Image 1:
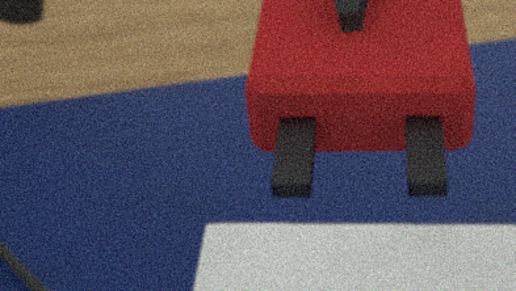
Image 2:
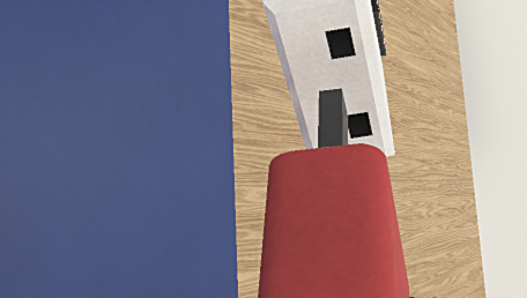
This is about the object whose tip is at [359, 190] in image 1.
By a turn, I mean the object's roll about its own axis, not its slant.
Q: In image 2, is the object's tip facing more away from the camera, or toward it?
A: Away
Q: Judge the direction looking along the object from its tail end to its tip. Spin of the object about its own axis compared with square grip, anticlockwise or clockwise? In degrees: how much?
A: 8° anticlockwise
